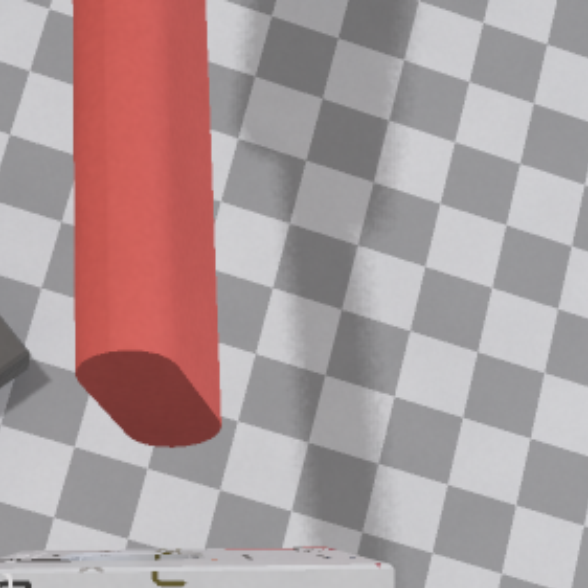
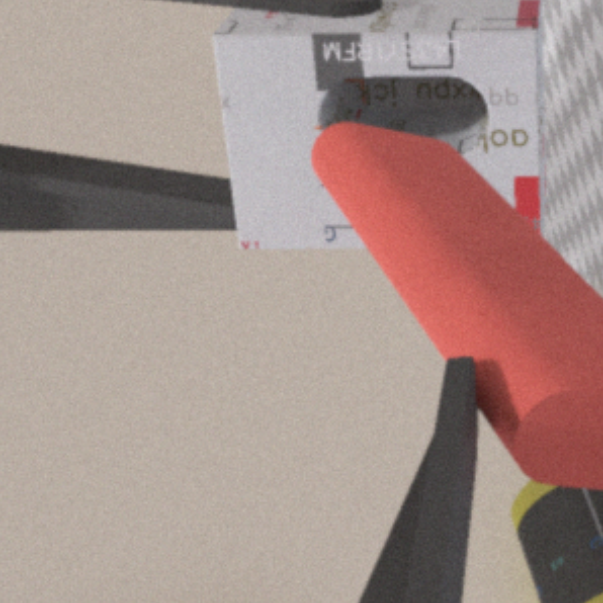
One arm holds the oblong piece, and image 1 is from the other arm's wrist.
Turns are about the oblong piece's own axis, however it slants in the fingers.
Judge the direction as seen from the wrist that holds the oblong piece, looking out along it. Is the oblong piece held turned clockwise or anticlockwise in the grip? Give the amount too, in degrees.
clockwise, 19°
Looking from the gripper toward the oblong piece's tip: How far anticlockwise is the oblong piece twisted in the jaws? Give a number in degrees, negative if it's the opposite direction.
-19
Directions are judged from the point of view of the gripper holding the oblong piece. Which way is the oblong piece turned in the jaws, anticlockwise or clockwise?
clockwise
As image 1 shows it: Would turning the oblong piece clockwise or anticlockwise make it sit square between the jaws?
clockwise
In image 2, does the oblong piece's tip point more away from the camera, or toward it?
away
